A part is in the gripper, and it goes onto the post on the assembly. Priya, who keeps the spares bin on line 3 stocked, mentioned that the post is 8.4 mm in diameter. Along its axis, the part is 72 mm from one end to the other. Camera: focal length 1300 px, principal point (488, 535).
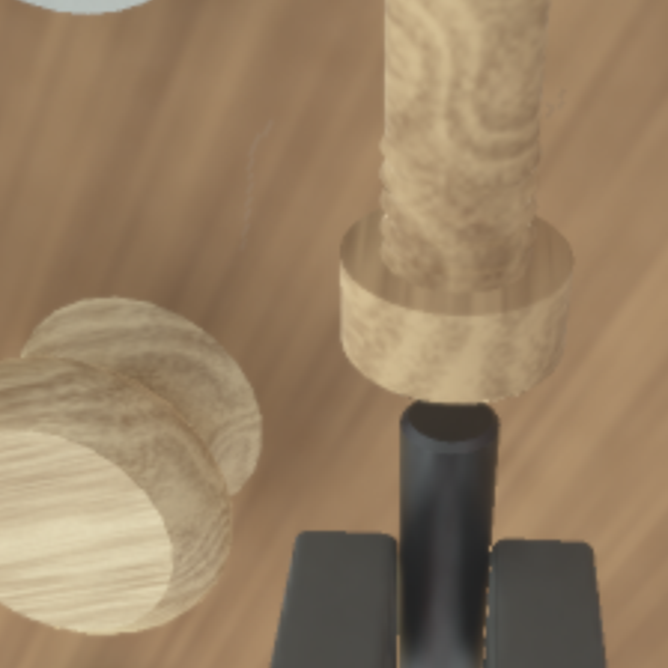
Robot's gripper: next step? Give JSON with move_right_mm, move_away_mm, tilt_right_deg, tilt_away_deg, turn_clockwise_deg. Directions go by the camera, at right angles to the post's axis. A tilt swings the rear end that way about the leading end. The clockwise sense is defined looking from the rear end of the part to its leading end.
{"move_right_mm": 0.0, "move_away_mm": -1.3, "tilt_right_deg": 0, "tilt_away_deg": 0, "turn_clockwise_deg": 0}
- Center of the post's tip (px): (450, 416)
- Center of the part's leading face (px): (453, 340)
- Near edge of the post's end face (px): (449, 442)
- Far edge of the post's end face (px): (451, 391)
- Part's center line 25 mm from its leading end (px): (466, 30)
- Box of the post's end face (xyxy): [408, 391, 492, 442]
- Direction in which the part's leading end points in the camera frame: [-0.05, 0.74, 0.67]
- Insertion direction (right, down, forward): [-0.05, 0.74, 0.67]
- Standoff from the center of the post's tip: 7 mm
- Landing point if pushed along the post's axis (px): (450, 407)
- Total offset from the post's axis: 1 mm
